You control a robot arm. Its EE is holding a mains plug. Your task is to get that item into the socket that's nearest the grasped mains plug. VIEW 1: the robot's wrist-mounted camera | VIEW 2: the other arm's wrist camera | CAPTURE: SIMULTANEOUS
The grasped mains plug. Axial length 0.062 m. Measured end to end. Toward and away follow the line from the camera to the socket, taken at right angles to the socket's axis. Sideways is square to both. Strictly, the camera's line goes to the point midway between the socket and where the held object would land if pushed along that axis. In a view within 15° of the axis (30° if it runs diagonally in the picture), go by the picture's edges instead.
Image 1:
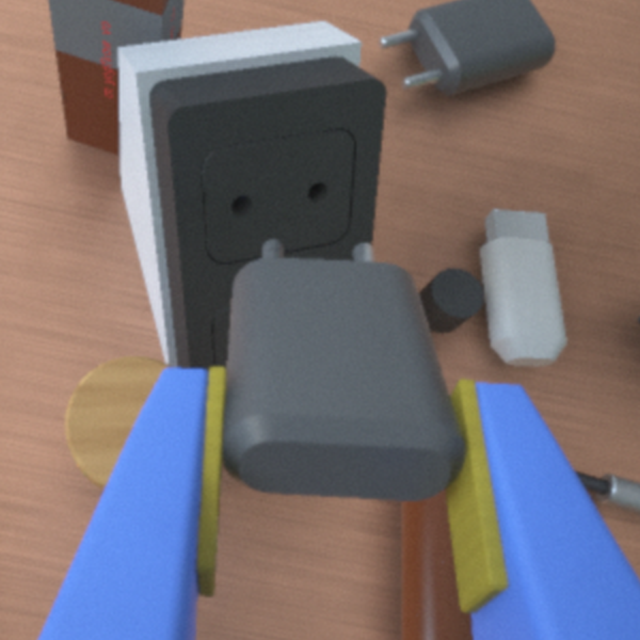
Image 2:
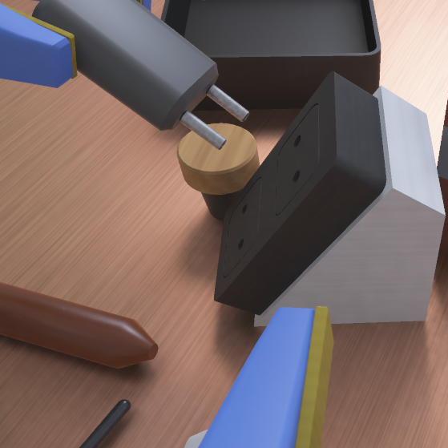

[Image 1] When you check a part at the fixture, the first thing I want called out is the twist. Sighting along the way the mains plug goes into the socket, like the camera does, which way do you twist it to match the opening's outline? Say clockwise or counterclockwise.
counterclockwise
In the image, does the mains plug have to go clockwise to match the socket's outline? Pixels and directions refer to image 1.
No.
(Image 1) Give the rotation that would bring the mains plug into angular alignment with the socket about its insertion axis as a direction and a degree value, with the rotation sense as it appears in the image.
anticlockwise 4 deg
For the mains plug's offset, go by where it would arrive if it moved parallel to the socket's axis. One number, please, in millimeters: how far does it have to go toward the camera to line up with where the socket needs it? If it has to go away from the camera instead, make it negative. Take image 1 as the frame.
+1 mm
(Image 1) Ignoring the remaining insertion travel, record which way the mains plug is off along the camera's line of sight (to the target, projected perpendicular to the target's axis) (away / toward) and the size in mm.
Away, 1 mm
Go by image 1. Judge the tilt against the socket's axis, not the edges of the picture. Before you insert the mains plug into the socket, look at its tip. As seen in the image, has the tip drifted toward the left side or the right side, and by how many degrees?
The right side, 16 degrees
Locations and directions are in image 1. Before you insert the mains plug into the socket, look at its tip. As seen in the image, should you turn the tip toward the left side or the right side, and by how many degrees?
The left side, 16 degrees
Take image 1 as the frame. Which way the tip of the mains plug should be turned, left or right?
It should be turned to the left.
